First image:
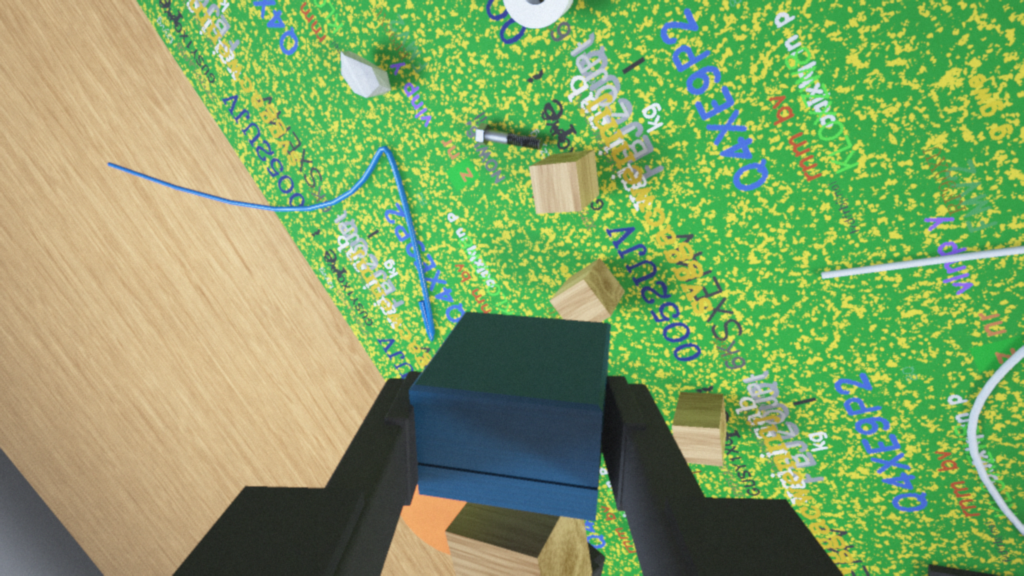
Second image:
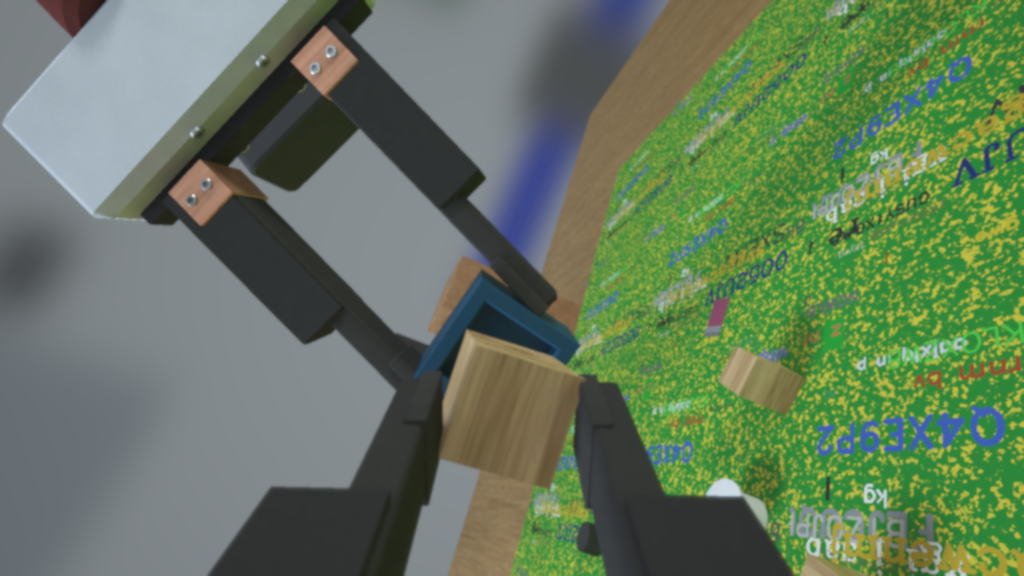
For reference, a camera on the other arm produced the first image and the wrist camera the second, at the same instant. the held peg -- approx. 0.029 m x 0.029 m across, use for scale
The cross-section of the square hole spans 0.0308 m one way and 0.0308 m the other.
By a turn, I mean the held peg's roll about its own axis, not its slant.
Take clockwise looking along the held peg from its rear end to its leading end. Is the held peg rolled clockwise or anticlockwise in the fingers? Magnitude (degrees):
17.1° clockwise
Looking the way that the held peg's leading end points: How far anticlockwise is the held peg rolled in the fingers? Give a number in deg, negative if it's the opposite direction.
-17.1
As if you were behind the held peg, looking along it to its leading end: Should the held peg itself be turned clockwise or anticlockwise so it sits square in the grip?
anticlockwise
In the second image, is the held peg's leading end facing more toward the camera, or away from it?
away
